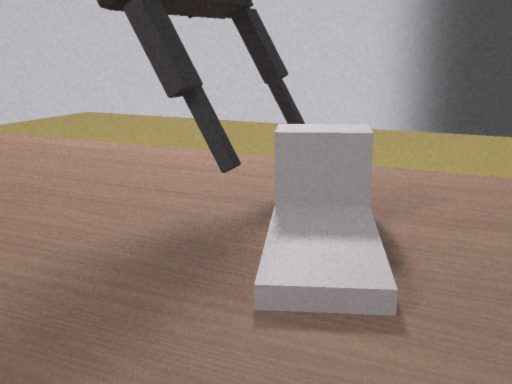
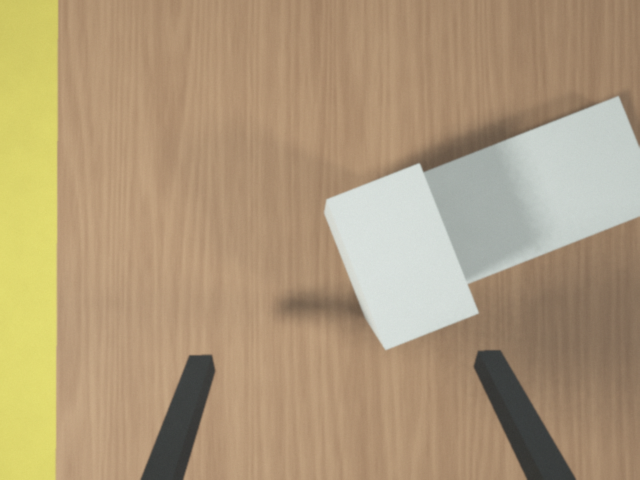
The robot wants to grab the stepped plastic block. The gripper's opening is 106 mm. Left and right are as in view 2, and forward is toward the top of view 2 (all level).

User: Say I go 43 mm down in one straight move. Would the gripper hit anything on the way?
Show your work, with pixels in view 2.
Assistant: Path of the gripper's tip: [344, 359] to [338, 333]
Height above the table: 34 mm to -9 mm
After 33 mm, a finger hits the table at [232, 346].
Answer: Yes
